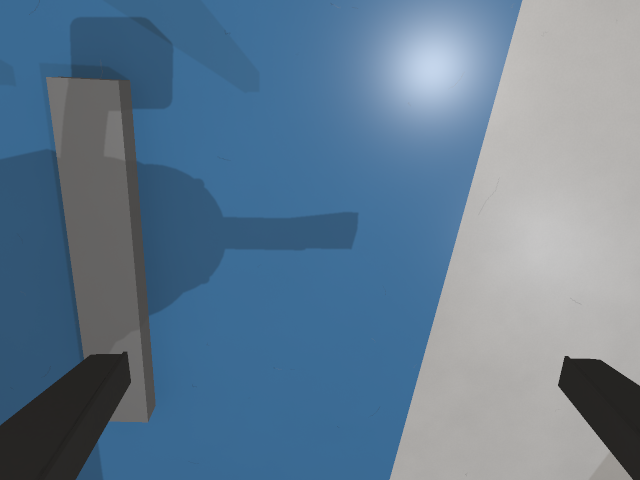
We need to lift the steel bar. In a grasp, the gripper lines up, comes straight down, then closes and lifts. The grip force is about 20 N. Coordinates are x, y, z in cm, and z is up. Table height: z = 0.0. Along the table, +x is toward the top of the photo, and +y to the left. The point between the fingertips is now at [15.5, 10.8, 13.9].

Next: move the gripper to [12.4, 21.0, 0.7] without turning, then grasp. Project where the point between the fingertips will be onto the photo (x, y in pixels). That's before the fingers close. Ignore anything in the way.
[119, 268]

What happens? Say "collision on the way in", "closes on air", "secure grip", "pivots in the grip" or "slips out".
secure grip

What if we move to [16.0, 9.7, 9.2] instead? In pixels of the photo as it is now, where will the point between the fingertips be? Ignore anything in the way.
[369, 265]

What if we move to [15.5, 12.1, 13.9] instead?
[284, 369]
